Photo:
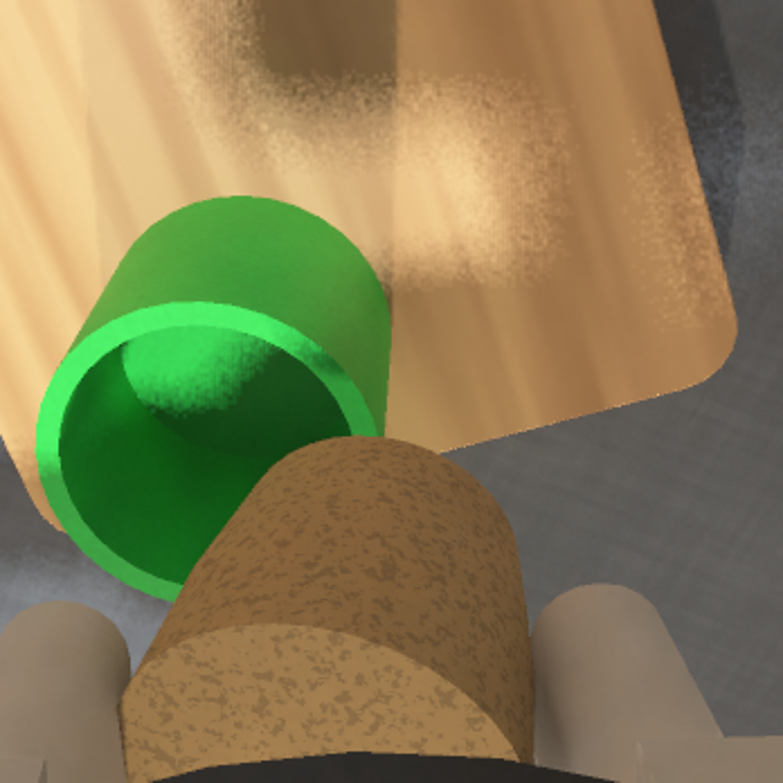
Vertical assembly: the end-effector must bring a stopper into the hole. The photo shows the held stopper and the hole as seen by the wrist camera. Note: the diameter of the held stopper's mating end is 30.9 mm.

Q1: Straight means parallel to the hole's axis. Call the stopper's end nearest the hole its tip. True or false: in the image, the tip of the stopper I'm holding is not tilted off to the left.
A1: True
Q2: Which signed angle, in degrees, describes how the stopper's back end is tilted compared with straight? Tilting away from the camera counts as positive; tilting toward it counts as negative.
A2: +6°
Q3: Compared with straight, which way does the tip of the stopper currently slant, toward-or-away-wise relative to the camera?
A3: Toward the camera
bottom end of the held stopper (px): [377, 552]
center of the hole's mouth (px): [206, 462]
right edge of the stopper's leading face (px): [514, 589]
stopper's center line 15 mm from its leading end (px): [348, 663]
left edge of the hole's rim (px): [59, 434]
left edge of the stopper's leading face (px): [244, 516]
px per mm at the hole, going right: 9.6
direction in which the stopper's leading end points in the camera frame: [0.24, -0.46, 0.86]
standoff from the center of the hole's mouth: 13 mm
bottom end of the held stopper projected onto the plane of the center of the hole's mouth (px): [382, 483]
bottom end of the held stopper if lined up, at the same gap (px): [185, 529]
